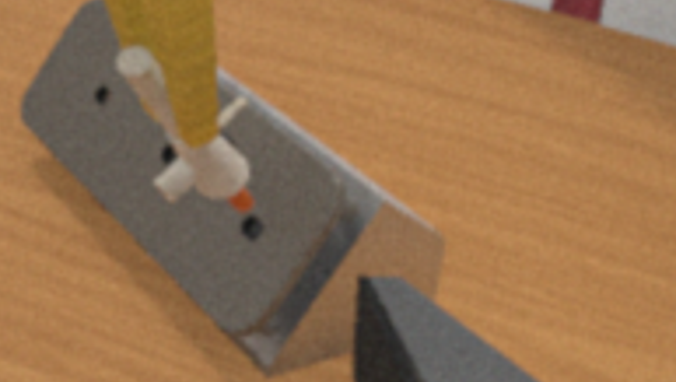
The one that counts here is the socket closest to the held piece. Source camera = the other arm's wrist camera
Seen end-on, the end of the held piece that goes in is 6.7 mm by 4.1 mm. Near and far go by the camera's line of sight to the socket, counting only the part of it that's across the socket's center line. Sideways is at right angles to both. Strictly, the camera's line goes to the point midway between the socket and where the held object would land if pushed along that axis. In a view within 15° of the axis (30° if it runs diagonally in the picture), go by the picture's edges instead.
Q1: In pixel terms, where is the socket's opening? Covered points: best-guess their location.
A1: (251, 228)
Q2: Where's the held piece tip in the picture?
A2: (242, 202)
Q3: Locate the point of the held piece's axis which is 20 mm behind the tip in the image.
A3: (196, 142)
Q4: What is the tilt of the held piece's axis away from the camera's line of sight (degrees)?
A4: 49.5
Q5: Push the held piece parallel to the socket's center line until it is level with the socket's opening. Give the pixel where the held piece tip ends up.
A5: (265, 215)
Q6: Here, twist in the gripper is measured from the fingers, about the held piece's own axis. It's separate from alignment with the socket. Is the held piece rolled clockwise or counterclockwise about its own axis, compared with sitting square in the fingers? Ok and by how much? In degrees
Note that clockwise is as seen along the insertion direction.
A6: Unclear from this view: somewhere between 27.0° clockwise and 12.0° counterclockwise. A closer look or another angle would help.
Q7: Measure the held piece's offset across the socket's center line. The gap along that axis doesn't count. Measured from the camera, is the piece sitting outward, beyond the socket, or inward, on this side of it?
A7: Inward
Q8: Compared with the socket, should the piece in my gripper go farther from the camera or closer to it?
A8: It should go farther from the camera.
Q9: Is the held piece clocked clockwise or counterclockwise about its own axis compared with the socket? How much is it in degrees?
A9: Unclear from this view: probably between 18.0° clockwise and 22.0° counterclockwise. I'd look again from closer, or from another side.
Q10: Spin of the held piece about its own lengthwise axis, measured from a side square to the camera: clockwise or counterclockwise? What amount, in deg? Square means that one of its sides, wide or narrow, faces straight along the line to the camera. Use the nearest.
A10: Hard to tell from this view: probably between 3.0° counterclockwise and 42.0° counterclockwise. I'd look again from closer, or from another side.
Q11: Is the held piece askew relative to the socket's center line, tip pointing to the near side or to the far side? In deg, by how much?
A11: 1.6° to the far side
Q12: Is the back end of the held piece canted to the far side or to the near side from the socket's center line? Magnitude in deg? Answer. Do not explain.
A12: 1.6° to the near side
